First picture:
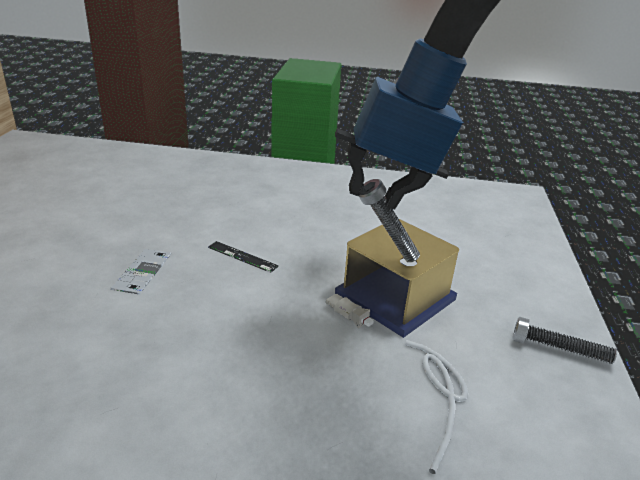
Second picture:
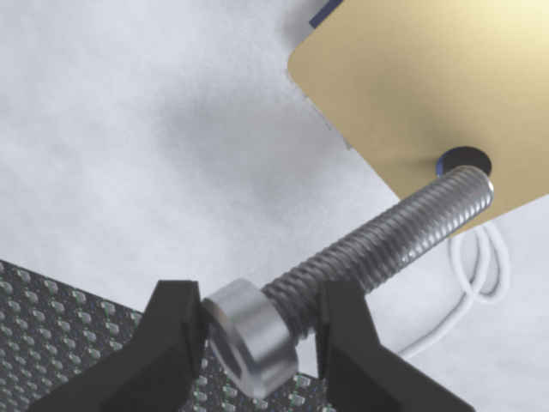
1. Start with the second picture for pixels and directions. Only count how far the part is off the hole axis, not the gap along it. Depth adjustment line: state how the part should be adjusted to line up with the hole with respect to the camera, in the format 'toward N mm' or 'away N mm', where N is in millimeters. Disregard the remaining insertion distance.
toward 4 mm
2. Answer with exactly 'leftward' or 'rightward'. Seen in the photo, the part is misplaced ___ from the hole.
rightward
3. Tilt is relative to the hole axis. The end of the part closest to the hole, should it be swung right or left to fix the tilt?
It should be swung left.
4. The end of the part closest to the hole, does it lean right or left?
It leans right.
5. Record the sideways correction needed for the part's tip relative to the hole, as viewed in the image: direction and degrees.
Left, 34°
